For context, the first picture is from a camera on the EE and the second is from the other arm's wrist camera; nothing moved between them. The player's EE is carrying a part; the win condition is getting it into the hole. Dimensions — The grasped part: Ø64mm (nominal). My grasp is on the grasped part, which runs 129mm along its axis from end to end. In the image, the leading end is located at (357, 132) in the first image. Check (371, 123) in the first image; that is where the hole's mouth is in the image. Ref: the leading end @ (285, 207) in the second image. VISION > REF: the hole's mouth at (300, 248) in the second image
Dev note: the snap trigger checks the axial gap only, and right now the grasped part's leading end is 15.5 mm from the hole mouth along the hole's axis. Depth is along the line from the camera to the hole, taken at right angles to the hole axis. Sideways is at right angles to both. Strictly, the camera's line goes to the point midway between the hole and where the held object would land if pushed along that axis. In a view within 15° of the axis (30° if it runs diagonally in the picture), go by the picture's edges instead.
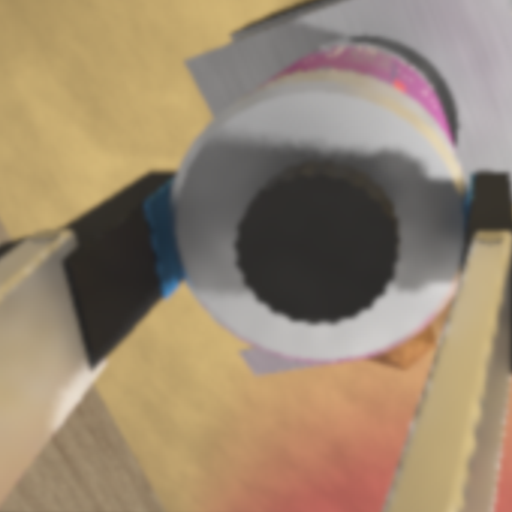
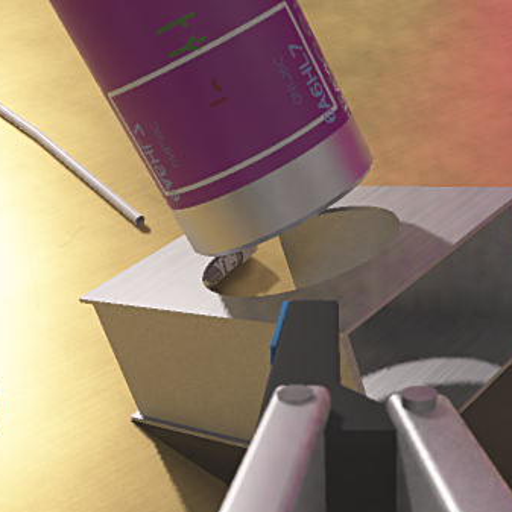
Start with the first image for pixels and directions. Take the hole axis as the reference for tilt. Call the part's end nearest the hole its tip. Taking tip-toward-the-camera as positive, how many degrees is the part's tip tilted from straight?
-11 degrees
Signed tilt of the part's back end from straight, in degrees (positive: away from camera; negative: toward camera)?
-11°
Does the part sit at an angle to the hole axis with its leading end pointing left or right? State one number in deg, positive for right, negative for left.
-3
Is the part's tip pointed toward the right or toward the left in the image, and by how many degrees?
Toward the left, 3°
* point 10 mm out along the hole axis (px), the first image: (366, 131)
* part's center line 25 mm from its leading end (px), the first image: (352, 146)
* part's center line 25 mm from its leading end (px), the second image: (247, 136)
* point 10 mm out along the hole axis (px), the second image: (291, 220)
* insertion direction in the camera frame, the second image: [0.25, 0.85, 0.46]
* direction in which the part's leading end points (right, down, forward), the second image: [0.43, 0.82, 0.38]
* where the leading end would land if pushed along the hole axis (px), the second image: (299, 251)
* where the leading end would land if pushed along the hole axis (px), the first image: (365, 119)
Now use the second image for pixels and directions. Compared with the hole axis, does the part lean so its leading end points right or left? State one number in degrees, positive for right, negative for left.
10
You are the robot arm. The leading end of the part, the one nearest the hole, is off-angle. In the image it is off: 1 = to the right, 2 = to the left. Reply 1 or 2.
1
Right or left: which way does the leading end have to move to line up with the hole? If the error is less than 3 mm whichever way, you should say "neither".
neither
